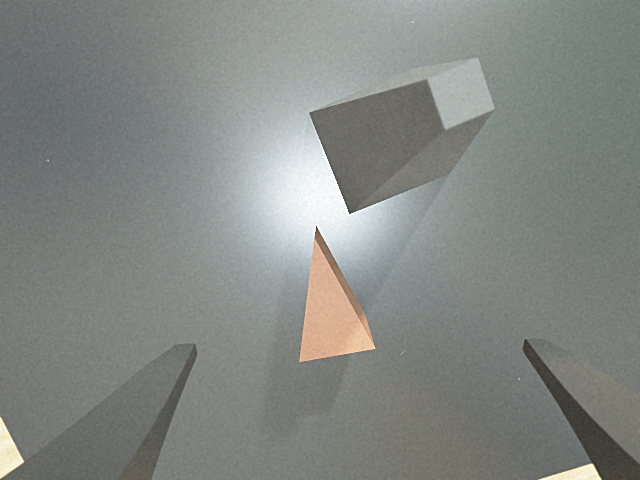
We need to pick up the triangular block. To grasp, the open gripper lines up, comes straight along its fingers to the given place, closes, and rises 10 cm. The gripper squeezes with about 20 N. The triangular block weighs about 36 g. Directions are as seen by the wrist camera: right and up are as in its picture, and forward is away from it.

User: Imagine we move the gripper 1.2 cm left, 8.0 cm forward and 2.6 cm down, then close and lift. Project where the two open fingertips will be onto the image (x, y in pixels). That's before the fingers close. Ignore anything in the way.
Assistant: (221, 356) and (417, 353)

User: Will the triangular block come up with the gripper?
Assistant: No

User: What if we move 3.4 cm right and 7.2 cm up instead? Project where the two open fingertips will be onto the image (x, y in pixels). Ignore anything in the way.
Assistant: (307, 113) and (635, 106)

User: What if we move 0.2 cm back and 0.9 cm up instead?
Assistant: (194, 319) and (527, 315)

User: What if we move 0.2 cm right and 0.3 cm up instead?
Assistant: (204, 337) and (531, 333)
